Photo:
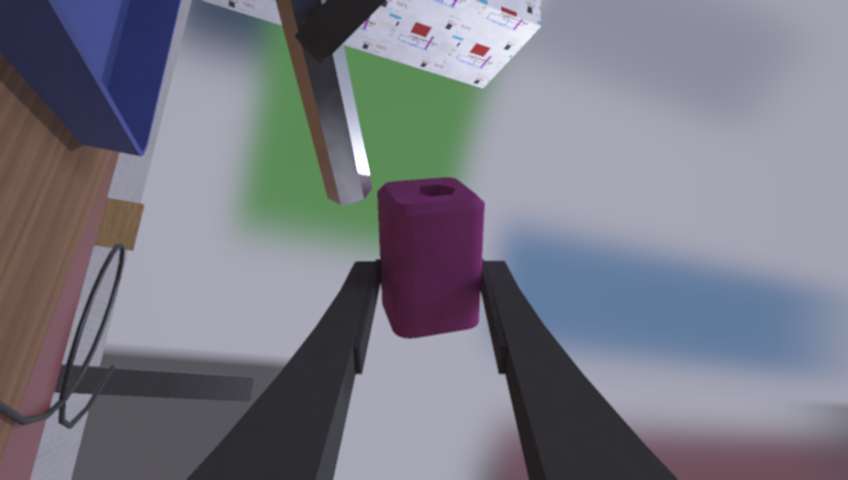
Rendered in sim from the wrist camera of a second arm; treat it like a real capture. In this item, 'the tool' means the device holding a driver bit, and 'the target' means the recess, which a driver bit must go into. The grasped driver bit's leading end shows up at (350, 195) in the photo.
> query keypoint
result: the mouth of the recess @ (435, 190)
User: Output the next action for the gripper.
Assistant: Tilt the driver bit's rear end 7° to the right and 11° further from the camera, pivoting on its tip. Move the driver bit 18.8 mm to the right and 6.2 mm further from the camera. Then push it straight in.

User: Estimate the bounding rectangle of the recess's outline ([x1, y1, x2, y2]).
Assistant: [415, 184, 455, 196]

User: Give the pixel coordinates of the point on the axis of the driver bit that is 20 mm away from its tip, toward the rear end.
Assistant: (329, 104)

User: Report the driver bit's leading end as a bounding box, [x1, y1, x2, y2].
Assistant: [332, 187, 368, 205]

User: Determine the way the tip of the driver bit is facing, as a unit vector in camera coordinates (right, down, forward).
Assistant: [0.12, 0.82, 0.56]

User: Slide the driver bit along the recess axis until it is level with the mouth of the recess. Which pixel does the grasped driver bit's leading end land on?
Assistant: (351, 200)

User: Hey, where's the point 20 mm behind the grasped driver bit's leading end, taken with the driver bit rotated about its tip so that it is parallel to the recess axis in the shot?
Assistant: (344, 99)

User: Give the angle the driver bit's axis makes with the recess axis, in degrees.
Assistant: 13
